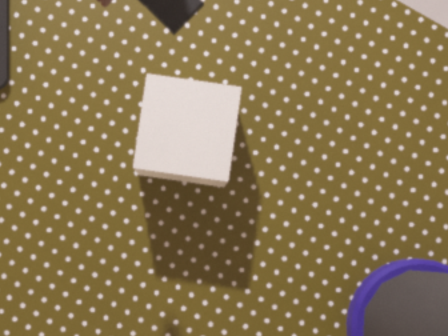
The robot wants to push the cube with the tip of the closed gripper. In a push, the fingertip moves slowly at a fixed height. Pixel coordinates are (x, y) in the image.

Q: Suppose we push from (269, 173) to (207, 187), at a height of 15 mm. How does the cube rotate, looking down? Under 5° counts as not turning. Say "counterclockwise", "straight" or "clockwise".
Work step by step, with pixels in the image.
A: In the image, it goes mostly left.
The center of mass is at (187, 133).
The push's line passes below the center of mass.
Pushing left, below the center of mass, turns it clockwise.
Answer: clockwise
